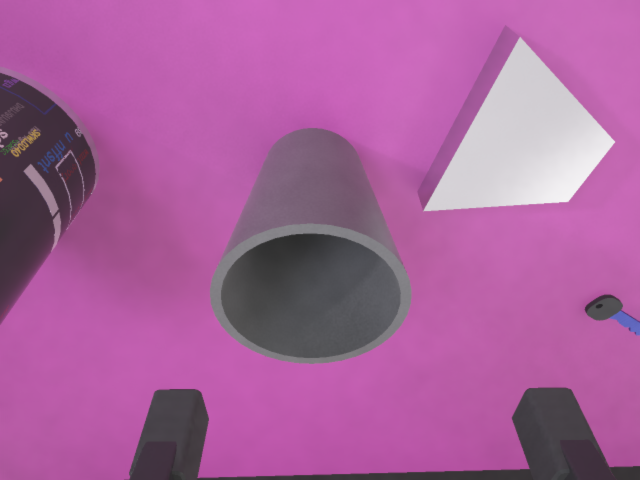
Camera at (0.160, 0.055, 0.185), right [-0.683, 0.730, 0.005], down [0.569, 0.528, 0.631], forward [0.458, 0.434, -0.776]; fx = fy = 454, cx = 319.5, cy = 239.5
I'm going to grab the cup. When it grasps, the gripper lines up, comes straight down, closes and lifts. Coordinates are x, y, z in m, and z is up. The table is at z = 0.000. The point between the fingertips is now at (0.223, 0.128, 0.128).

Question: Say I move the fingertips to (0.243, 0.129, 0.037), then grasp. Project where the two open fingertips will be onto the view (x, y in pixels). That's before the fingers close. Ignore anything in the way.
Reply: (221, 222) and (399, 221)

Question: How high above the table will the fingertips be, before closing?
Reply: 0.037 m

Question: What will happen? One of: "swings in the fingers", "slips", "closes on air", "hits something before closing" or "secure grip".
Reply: secure grip

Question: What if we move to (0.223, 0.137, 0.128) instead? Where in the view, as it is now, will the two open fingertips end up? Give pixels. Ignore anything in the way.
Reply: (236, 418) and (536, 417)

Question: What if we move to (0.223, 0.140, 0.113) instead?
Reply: (254, 370) and (522, 369)

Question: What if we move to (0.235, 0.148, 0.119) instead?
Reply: (247, 419) and (507, 418)

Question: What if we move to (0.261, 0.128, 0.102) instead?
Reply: (152, 379) and (383, 378)
